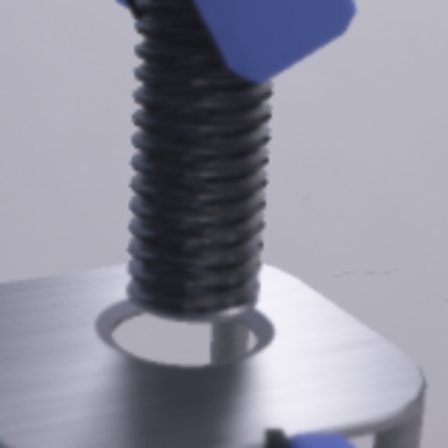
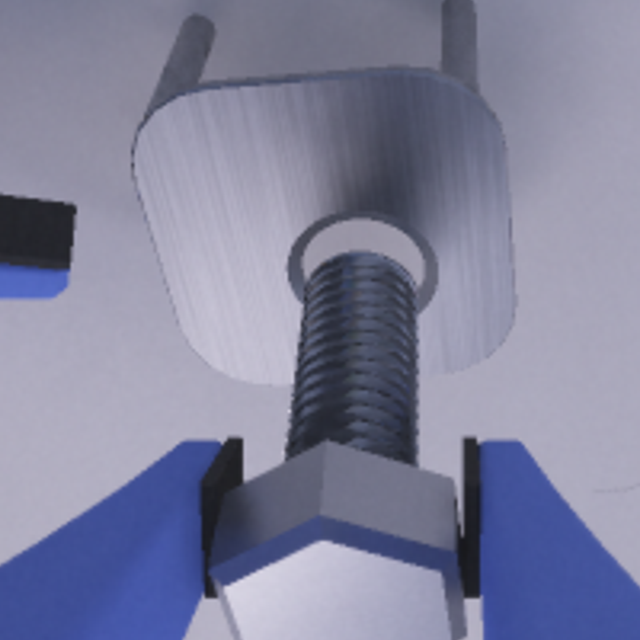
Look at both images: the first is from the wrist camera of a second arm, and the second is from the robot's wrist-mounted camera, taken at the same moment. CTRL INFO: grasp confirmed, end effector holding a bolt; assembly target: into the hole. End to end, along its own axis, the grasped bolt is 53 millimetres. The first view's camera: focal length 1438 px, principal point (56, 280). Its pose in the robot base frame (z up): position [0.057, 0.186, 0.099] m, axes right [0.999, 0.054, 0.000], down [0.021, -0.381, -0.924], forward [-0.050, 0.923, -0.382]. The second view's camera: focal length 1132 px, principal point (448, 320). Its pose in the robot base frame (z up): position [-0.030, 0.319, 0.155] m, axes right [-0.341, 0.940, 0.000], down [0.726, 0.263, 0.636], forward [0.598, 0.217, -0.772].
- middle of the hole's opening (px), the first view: (184, 327)
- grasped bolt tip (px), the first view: (192, 299)
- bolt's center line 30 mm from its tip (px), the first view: (205, 45)
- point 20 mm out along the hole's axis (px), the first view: (190, 165)
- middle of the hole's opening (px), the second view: (363, 273)
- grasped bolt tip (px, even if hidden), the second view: (361, 293)
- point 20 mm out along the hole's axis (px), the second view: (354, 369)
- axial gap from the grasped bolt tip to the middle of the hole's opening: 3.5 mm
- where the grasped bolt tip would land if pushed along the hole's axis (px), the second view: (363, 278)
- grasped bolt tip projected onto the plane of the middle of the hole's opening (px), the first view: (191, 326)
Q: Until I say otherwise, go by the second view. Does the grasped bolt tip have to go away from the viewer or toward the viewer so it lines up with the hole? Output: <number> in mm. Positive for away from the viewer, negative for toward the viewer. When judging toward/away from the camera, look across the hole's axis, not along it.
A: -0.8
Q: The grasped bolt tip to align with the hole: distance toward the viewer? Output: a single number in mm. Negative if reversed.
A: 0.8
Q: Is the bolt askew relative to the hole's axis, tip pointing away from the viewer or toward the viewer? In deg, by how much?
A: toward, 1°
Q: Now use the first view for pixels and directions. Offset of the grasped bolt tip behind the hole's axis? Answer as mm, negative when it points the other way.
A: 0.3
